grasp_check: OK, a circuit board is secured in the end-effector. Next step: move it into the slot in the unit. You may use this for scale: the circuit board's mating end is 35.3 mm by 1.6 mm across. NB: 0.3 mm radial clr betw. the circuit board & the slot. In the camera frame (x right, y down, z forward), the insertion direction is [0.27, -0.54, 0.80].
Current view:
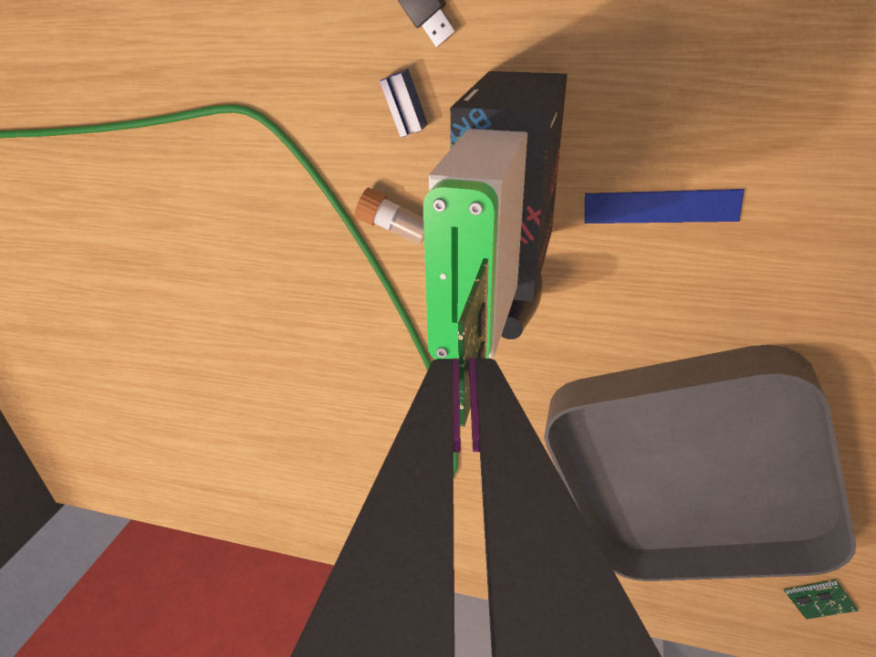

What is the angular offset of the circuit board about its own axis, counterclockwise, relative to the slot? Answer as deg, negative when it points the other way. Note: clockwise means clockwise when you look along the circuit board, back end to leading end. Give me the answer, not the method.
1

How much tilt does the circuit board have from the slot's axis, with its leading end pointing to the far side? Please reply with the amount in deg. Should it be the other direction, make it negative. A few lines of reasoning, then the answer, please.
Leading end at [485, 307]
30 mm back along its center line: [465, 365]
If it were straight, that would be at [463, 363]
The difference has a component of 0.8 px to the far side
At about 2.83 px/mm, that's 0.8 / 2.83 = 0.3 mm
Its back end leans asin(0.3 / 30) = 1° that way, so its leading end points to the near side
=> -1
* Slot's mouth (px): [454, 277]
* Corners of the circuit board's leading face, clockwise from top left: [483, 257], [488, 258], [486, 352], [482, 352]
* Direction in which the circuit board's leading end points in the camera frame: [0.24, -0.56, 0.79]
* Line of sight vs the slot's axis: 32°
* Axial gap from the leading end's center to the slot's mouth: 9.5 mm
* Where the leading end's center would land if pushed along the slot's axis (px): [491, 293]
